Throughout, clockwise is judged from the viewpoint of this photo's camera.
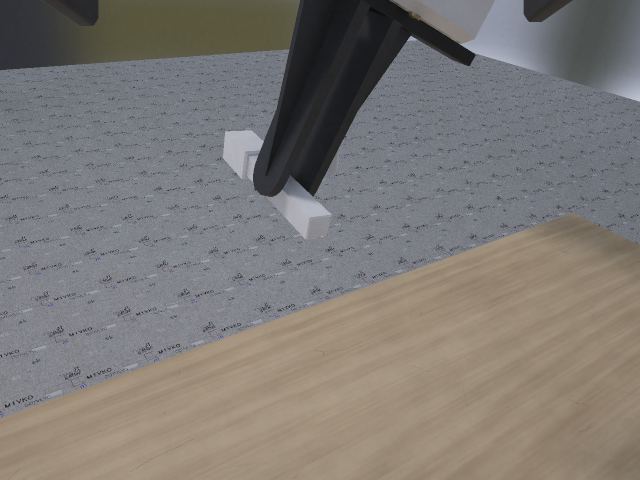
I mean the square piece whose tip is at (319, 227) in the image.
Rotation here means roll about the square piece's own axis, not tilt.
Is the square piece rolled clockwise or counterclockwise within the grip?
counterclockwise
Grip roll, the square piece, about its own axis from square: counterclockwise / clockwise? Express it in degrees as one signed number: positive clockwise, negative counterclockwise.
-18.7
